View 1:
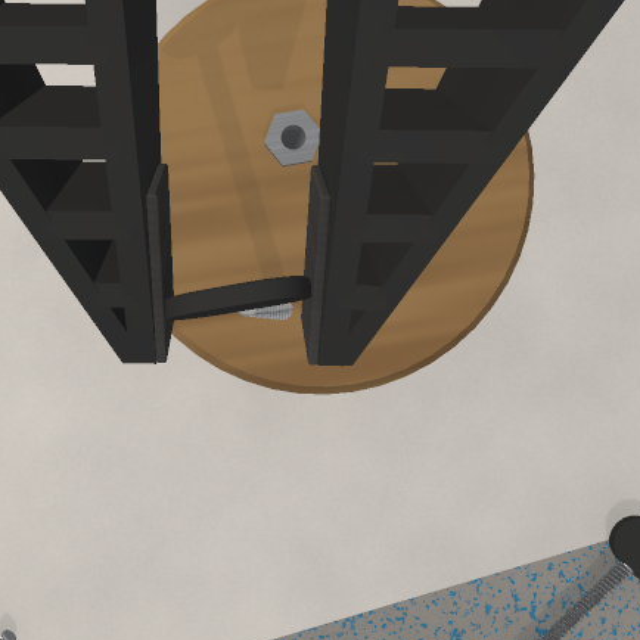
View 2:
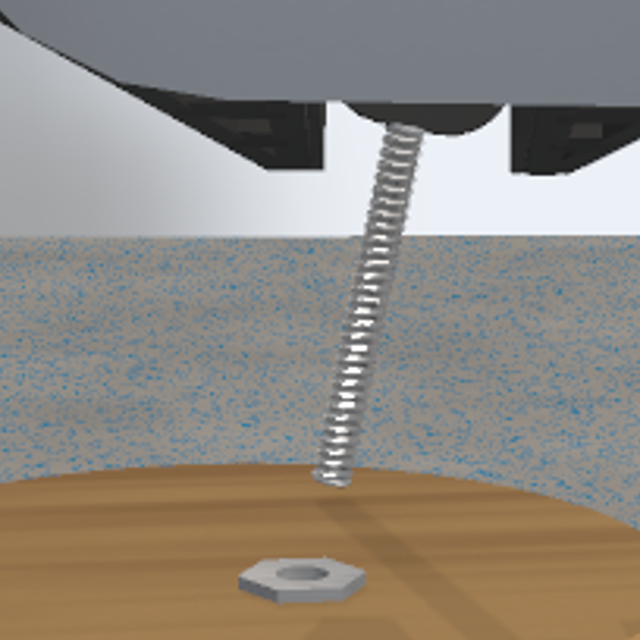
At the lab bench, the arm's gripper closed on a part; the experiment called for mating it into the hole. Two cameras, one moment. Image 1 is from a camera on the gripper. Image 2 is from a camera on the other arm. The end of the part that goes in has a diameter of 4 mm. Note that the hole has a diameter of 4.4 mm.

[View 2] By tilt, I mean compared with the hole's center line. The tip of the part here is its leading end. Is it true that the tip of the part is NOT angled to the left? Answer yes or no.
no

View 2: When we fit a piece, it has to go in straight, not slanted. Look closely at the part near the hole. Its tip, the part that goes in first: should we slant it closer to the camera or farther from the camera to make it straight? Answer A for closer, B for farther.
A

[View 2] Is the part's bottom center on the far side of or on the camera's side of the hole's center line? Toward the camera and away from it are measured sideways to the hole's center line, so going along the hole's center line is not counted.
Far side

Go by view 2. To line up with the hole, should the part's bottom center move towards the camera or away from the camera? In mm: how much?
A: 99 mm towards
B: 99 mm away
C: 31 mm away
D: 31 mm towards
D

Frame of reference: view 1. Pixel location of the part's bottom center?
[282, 309]

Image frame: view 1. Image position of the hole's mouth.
[293, 137]

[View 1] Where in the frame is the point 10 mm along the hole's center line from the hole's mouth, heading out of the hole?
[298, 122]

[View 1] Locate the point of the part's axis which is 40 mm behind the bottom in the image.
[237, 298]

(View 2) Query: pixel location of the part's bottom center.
[331, 480]

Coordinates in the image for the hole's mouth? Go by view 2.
[302, 573]

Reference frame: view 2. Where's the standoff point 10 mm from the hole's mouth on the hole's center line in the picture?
[301, 454]

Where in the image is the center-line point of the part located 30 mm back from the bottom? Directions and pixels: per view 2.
[397, 168]

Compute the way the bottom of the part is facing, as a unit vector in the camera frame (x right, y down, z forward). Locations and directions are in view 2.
[-0.22, 0.89, 0.39]

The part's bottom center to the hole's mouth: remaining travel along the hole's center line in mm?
1 mm

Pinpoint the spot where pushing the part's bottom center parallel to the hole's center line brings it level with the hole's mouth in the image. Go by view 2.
[331, 486]

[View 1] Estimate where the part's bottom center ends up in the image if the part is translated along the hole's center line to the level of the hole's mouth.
[282, 309]

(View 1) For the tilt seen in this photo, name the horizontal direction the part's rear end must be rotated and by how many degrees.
Right, 12°

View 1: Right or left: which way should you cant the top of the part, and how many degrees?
Right, 12 degrees
